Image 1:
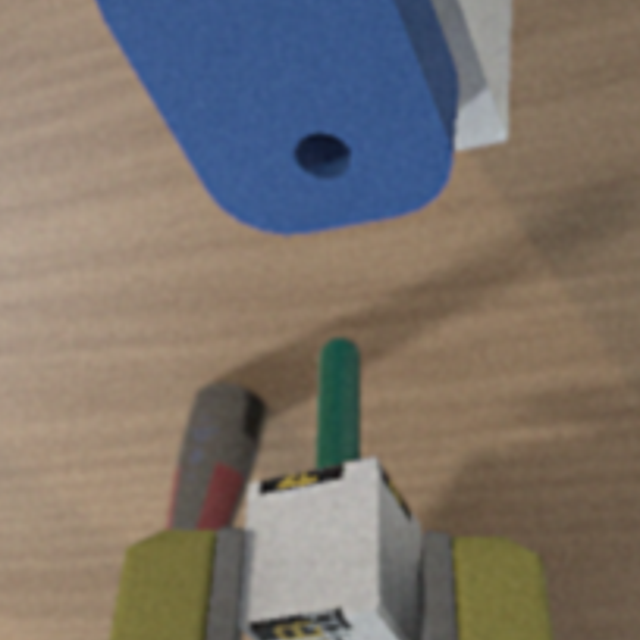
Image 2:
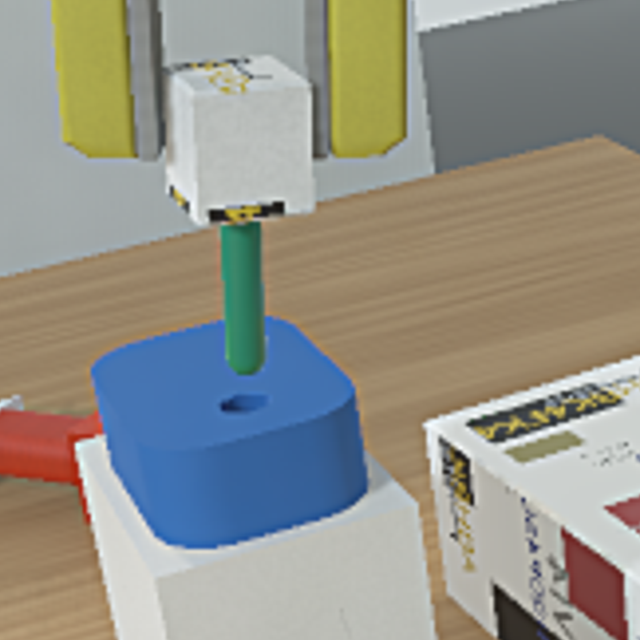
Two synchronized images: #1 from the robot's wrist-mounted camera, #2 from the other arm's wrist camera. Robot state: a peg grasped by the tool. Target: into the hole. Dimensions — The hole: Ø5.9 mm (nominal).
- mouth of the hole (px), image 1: (323,156)
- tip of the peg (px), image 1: (340,341)
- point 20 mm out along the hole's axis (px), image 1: (289,300)
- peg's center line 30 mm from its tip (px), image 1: (334,617)
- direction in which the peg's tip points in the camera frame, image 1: [0.02, -0.68, 0.74]
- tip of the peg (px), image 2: (246,374)
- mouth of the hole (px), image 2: (245,402)
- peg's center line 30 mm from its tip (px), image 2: (235,100)
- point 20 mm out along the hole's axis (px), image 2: (216,243)
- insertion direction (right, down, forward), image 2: [0.15, 0.89, 0.44]
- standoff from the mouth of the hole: 10.3 mm
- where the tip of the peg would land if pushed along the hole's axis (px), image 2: (261,459)
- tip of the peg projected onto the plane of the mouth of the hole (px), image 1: (353,272)

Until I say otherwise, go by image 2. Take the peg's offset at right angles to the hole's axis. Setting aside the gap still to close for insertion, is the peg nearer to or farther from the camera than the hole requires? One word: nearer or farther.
nearer

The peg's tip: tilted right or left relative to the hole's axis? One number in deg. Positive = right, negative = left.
-7

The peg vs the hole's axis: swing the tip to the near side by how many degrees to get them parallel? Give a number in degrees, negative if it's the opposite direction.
1

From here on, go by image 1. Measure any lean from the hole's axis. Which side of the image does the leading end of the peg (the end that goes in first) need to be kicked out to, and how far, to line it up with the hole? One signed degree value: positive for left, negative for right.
-7°

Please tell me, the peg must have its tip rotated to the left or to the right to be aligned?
To the right.
